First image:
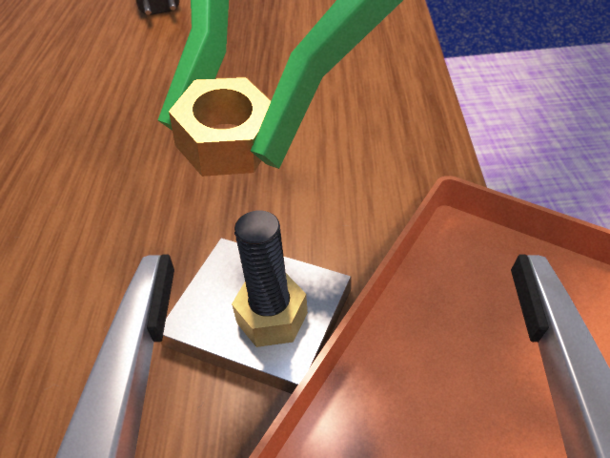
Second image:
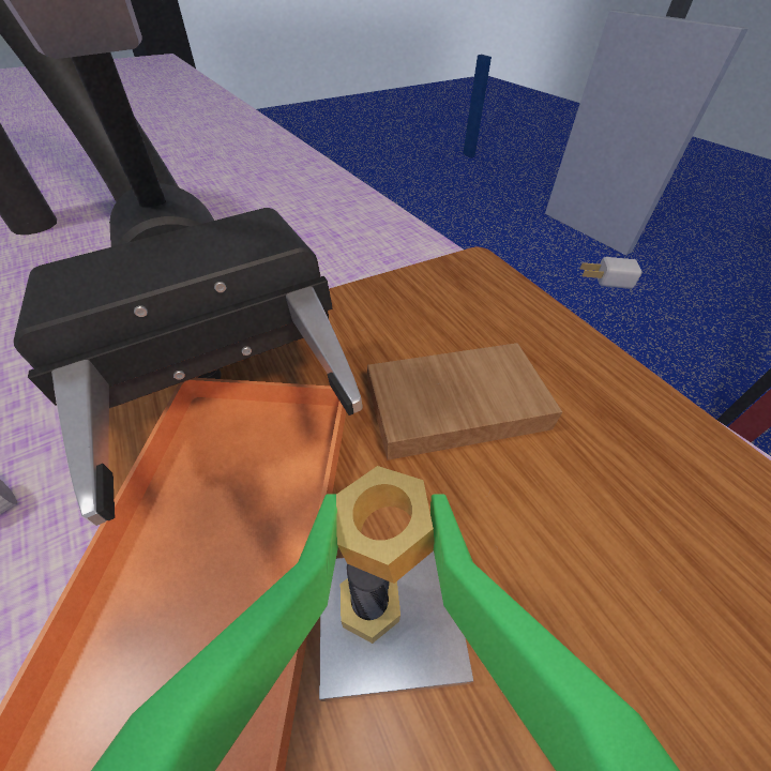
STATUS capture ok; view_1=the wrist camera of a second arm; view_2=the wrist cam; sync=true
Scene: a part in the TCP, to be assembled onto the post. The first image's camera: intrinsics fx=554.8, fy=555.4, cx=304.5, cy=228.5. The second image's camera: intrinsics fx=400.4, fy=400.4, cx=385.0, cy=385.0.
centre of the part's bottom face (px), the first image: [225, 143]
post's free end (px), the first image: [256, 225]
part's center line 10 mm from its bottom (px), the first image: [223, 118]
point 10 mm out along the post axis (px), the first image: [253, 204]
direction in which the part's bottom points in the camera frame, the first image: [-0.05, 0.59, 0.81]
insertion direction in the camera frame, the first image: [0.05, 0.68, 0.73]
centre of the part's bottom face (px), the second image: [388, 532]
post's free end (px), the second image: [368, 567]
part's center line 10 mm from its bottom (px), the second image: [383, 516]
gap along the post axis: 33.0 mm
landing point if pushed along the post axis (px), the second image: [386, 567]
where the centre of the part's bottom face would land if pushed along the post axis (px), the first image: [240, 219]
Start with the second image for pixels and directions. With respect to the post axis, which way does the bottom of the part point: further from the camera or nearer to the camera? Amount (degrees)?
3° nearer
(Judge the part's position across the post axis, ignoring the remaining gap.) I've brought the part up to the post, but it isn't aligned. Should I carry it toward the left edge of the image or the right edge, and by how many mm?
The left edge, 6.6 mm
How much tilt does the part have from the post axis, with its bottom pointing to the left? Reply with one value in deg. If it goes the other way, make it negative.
-8
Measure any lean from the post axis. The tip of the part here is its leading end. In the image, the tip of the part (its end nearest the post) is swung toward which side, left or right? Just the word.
right
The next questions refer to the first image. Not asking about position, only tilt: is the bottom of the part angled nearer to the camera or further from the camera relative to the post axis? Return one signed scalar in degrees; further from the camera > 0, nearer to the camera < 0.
8
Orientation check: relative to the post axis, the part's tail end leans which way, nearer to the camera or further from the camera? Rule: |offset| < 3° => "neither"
nearer
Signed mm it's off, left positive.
5.1 mm
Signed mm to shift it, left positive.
-5.1 mm
